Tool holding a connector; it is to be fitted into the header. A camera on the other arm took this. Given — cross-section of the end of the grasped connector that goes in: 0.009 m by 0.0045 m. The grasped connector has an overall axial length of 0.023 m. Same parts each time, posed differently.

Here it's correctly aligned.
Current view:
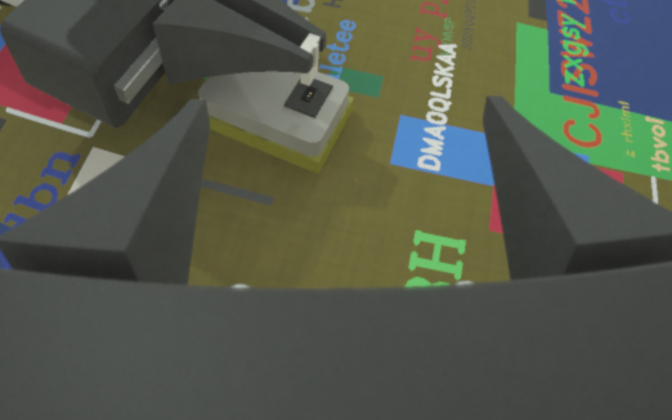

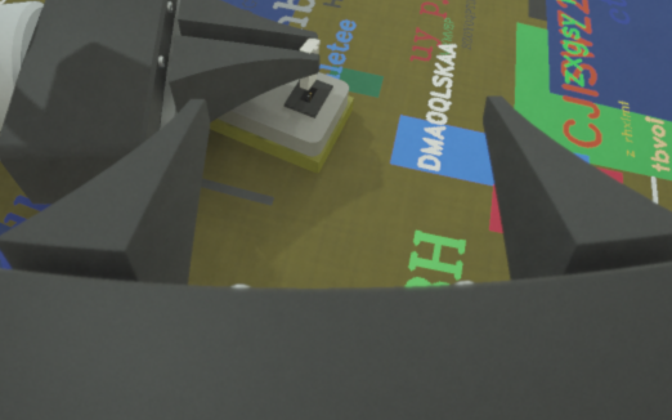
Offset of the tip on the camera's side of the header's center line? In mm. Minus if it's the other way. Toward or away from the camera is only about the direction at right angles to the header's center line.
-2.9
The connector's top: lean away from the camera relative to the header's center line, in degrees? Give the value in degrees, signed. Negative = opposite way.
7
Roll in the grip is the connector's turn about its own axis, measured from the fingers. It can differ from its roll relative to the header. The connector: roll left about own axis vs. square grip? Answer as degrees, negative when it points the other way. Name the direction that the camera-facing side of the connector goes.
30
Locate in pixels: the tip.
(308, 83)
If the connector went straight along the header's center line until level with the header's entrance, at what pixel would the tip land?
(308, 89)

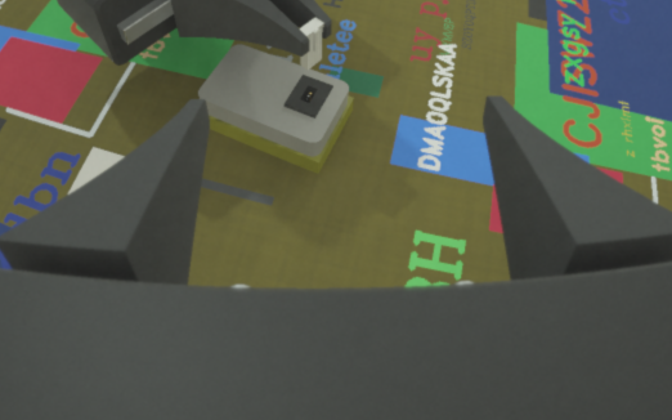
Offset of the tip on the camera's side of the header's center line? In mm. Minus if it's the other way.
-1.2
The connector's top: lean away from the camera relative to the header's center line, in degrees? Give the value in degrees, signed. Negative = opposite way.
-2
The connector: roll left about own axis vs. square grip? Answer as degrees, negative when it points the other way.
0
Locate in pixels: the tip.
(311, 62)
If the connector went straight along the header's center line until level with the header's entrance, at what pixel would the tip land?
(310, 92)

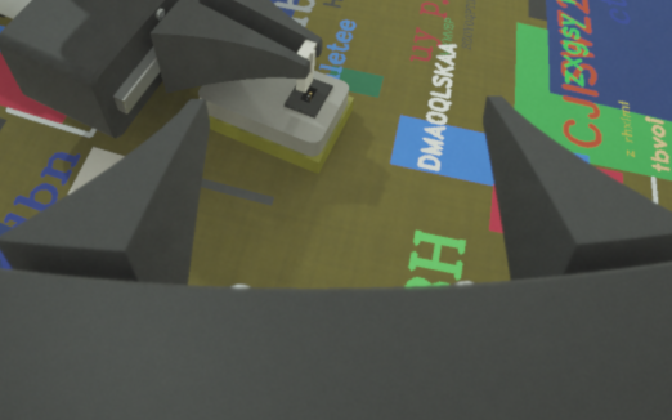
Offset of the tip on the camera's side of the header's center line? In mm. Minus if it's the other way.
1.6
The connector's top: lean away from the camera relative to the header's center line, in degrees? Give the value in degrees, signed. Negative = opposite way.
3
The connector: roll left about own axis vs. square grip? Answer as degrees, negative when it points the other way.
0
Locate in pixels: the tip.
(304, 85)
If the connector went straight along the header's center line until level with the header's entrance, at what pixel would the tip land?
(304, 96)

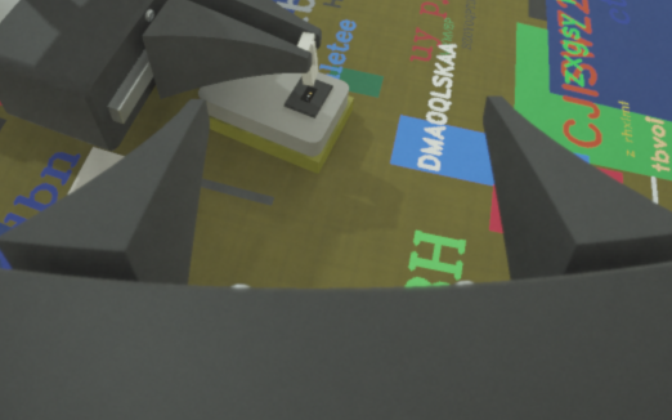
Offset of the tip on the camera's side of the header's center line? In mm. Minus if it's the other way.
5.3
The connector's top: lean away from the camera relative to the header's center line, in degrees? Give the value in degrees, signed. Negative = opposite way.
0
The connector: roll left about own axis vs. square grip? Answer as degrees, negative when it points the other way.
-2
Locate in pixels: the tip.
(311, 78)
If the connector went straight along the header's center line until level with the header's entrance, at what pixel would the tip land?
(310, 102)

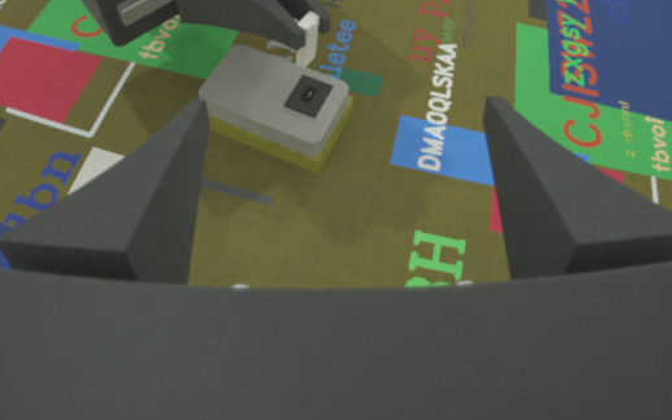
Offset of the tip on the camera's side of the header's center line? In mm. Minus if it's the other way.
3.9
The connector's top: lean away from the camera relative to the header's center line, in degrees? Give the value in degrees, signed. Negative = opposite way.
3
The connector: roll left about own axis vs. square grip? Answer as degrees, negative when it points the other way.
-19
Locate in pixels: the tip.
(305, 60)
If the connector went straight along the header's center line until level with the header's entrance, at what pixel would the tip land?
(305, 100)

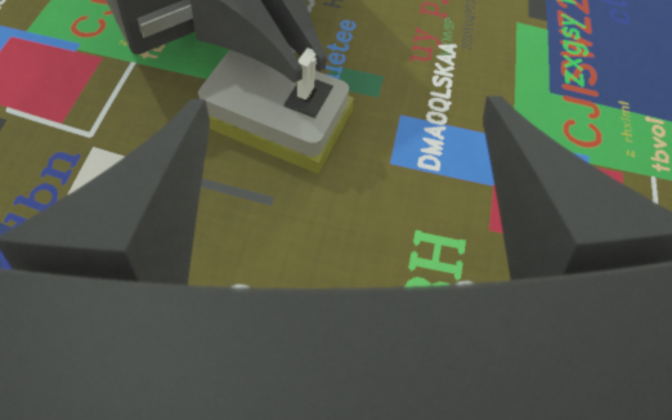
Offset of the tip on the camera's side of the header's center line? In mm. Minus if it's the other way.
1.0
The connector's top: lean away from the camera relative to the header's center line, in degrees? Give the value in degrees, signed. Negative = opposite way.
2
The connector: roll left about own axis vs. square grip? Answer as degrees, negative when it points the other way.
-32
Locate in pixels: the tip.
(305, 91)
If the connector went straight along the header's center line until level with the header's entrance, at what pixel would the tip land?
(305, 95)

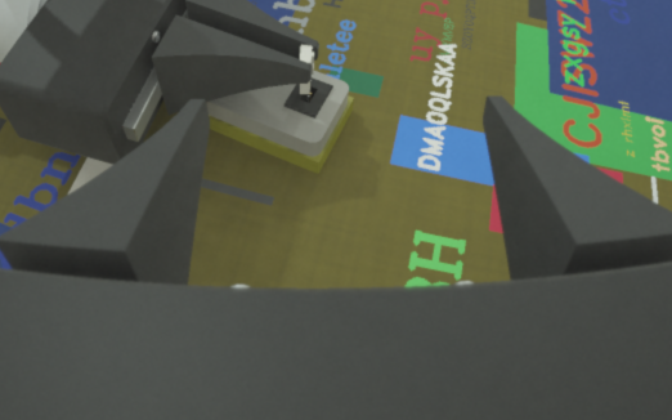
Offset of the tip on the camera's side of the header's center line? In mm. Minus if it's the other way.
-0.9
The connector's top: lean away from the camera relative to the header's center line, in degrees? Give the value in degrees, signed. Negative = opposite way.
0
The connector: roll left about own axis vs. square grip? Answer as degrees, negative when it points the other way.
-11
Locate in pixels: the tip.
(305, 87)
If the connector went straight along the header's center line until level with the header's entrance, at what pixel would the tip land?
(305, 92)
